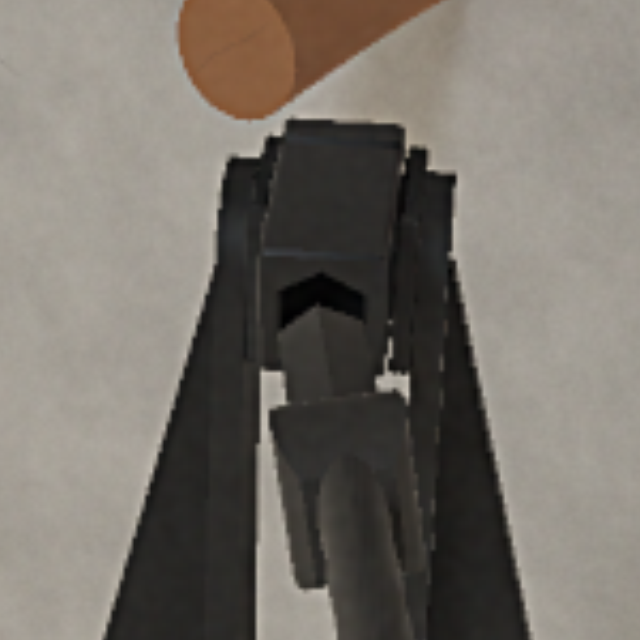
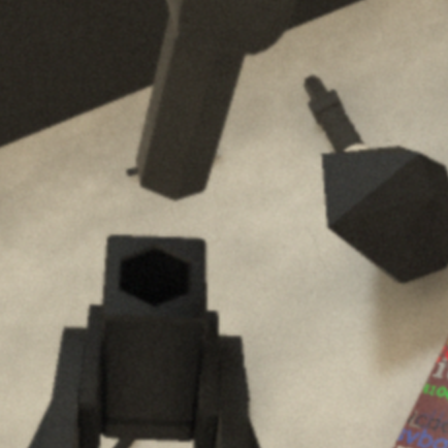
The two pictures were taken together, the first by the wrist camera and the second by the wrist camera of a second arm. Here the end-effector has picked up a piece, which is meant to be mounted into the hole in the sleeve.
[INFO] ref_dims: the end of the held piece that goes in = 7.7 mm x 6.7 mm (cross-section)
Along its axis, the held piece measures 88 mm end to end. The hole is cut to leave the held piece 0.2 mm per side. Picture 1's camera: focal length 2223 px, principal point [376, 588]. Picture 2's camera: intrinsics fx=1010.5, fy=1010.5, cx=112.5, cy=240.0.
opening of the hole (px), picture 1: [321, 317]
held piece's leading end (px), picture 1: [322, 347]
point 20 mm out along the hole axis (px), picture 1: [298, 461]
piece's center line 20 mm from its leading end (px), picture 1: [345, 474]
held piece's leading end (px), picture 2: [169, 178]
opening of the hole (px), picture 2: [155, 274]
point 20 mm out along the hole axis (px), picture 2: [163, 129]
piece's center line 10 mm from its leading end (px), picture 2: [191, 94]
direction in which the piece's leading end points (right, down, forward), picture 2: [-0.18, 0.76, 0.63]
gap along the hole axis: 10.3 mm
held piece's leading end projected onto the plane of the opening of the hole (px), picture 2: [165, 247]
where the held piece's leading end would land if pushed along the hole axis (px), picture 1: [333, 277]
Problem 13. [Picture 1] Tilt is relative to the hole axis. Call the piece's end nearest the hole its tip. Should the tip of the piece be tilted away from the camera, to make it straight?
No
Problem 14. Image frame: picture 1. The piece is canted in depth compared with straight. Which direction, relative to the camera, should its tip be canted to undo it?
Toward the camera
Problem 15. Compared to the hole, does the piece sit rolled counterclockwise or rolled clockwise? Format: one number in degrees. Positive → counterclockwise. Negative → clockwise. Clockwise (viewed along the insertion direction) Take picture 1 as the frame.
8
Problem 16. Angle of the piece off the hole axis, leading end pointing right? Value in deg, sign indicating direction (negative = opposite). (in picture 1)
-9
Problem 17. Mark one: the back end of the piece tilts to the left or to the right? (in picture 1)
right
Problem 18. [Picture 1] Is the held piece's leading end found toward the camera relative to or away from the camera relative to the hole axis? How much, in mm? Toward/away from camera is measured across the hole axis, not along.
4.0 mm toward
